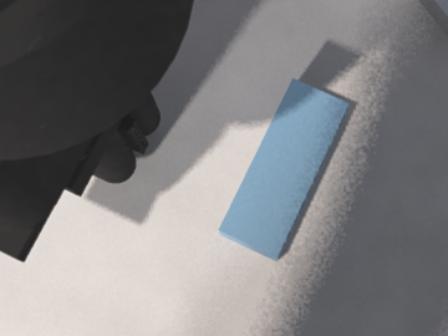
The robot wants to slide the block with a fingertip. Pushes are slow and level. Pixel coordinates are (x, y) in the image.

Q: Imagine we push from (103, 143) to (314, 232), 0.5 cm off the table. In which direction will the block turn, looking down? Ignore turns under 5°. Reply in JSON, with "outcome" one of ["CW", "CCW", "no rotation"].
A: {"outcome": "CCW"}
